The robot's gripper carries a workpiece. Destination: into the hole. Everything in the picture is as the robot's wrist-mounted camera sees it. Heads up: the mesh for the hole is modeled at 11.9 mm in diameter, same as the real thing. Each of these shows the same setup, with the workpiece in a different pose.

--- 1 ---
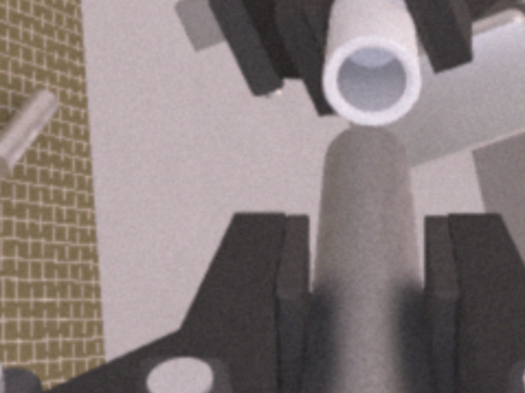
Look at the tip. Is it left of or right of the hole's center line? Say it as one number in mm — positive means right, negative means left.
-0.7
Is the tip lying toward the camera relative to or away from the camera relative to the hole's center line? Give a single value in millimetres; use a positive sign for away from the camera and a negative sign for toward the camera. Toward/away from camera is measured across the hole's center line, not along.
-1.4
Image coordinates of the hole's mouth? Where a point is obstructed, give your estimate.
(371, 82)

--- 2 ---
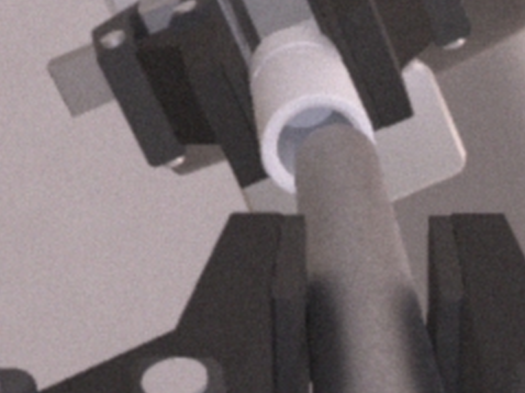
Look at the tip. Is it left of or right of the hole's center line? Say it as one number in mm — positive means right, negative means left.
1.8
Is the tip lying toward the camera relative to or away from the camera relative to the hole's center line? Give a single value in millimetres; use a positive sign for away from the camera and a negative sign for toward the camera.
-0.3
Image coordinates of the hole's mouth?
(318, 147)

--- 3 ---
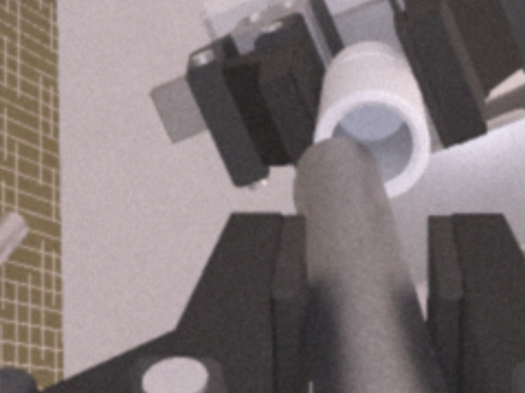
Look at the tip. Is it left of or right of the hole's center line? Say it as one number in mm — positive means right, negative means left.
-4.8
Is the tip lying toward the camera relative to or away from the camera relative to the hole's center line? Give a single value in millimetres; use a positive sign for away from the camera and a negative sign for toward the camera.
2.6
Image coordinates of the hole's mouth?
(371, 147)

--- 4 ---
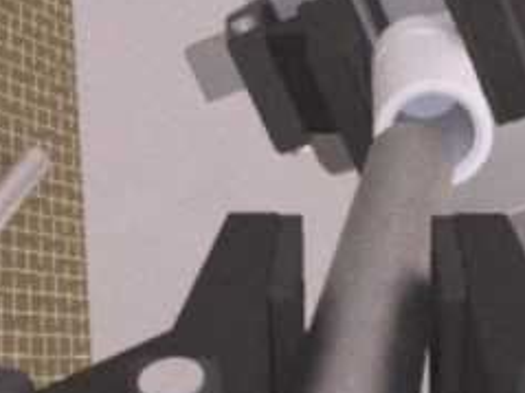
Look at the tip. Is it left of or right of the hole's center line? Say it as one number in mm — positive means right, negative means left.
-3.2
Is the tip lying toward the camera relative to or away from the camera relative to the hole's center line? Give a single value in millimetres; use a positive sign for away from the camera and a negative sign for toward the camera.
1.5
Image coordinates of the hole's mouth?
(433, 136)

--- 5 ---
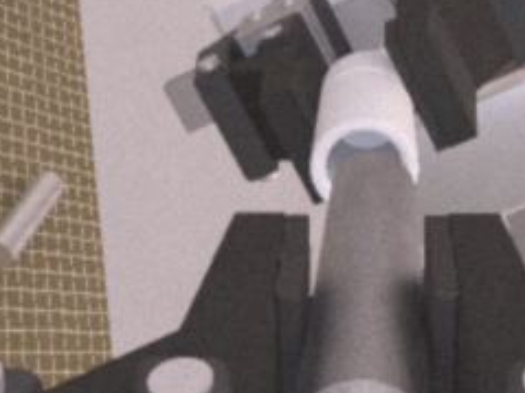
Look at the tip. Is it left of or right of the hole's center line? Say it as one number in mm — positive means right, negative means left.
1.4
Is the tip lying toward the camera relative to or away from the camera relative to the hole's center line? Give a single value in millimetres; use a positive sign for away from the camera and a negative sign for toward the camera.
-3.0
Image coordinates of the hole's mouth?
(364, 169)

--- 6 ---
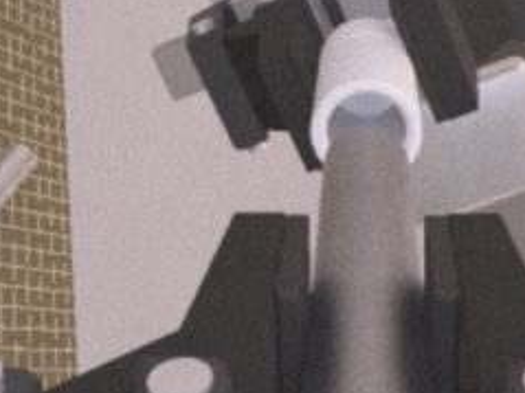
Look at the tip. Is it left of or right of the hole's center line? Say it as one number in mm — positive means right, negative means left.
0.0
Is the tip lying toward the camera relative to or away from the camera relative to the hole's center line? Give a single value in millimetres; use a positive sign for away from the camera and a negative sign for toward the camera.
0.0
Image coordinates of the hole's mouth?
(366, 133)
